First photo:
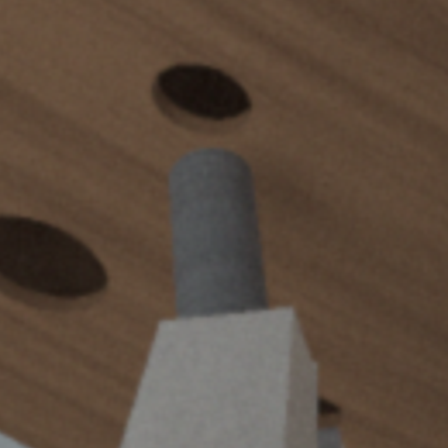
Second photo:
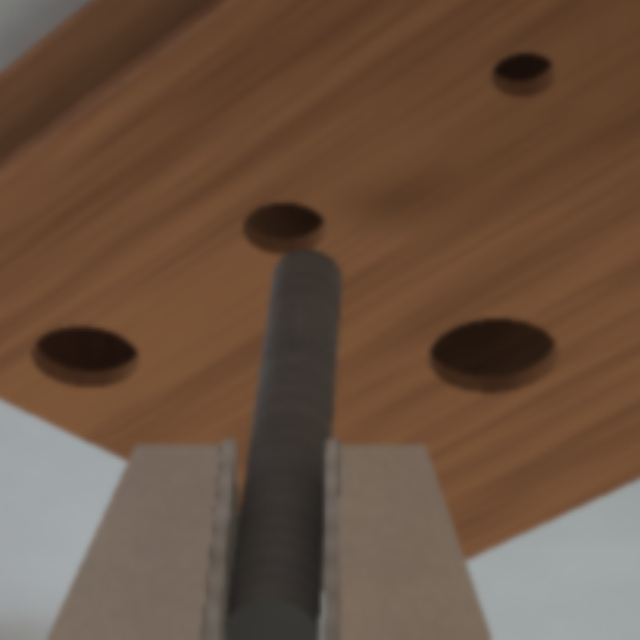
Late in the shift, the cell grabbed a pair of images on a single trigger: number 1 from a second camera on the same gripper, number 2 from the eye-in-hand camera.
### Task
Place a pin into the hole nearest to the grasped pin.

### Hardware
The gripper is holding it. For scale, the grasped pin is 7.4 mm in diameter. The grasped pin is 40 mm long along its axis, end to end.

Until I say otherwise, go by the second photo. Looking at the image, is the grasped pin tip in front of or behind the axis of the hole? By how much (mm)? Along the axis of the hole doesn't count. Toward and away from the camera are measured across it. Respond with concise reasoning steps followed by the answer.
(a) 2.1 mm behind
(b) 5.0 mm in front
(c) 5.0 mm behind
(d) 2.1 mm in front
The second photo: tip at (307, 278), hole at (284, 229)
The first photo: tip at (210, 178), hole at (201, 100)
Let g be the gap along the axis, d the offset away from the second photo's camera, and s the offset to the right in the second photo
s ≈ 2.7 mm
In the second photo it looks 4.8 mm out along the axis: 0.82 g + 0.58 d - 0.01 s = 4.8
In the first photo it looks 3.0 mm across the axis (right is positive): -0.91 d + 0.42 s = 3.0
Solving: g = 7.3 mm, d = -2.1 mm
=> d

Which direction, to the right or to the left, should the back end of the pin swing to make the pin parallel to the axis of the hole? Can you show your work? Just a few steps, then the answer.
Tip at (307, 278)
30 mm back along its center line: (282, 525)
If it were straight, that would be at (299, 594)
The difference has a component of 19.5 px to the left
At about 11.68 px/mm, that's 19.5 / 11.68 = 1.7 mm
Its back end leans asin(1.7 / 30) = 3° that way, so its tip points to the right
=> Right

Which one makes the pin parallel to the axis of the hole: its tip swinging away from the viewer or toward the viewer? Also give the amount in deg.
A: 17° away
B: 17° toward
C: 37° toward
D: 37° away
B
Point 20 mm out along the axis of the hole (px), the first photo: (145, 263)
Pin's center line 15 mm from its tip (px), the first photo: (221, 297)
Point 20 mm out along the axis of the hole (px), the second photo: (277, 406)
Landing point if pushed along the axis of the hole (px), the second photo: (309, 217)
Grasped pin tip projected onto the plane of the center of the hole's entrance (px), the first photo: (228, 120)
